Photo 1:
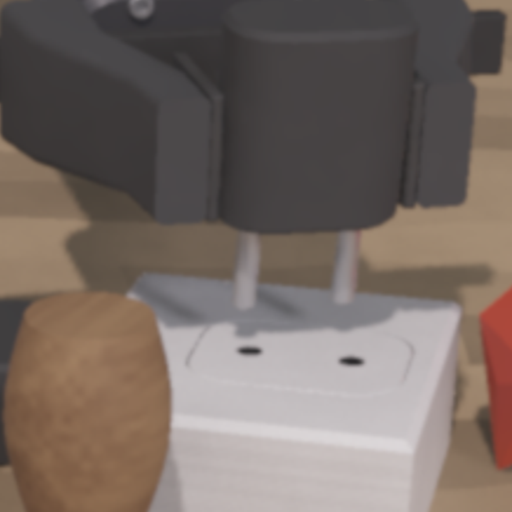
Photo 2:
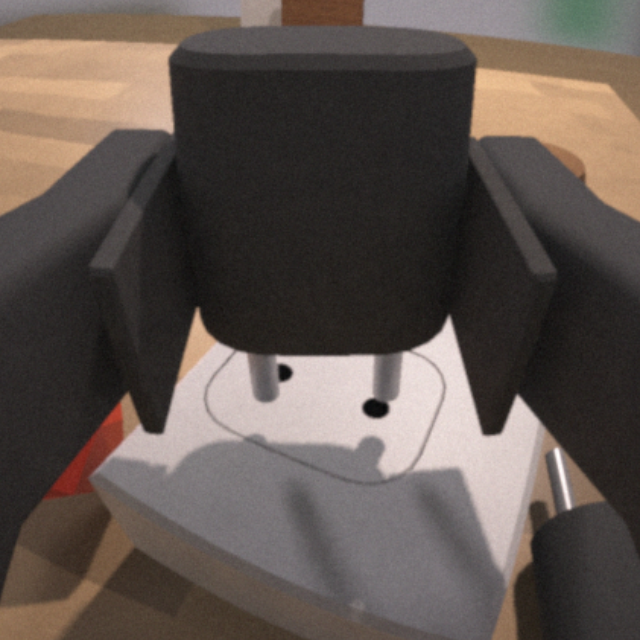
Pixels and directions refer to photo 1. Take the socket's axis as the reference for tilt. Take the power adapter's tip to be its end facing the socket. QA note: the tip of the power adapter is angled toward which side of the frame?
Left

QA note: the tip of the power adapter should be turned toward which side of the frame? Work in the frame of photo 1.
Right

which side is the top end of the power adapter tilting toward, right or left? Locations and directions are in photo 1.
right

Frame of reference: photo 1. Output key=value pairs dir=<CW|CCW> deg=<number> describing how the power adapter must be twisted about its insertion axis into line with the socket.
dir=CW deg=26

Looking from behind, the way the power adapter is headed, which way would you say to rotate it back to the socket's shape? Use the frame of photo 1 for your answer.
Clockwise.

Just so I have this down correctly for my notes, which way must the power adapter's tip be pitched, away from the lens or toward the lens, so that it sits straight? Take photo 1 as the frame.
Toward

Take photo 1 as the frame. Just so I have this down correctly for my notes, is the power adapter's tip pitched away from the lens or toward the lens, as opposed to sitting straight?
Away

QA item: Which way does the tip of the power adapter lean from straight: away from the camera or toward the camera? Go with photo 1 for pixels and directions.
The tip leans 3° away from the camera.

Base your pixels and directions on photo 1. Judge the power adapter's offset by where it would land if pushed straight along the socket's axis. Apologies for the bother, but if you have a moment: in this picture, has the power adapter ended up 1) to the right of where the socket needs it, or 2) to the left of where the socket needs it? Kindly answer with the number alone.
2

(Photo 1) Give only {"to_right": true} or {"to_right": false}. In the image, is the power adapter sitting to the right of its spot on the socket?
{"to_right": false}

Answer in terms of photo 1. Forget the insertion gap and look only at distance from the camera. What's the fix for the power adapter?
Move it toward the camera.

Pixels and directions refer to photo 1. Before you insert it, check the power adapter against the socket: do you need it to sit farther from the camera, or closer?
Closer

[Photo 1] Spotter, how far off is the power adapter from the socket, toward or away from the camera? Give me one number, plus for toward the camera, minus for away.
-6.9 mm
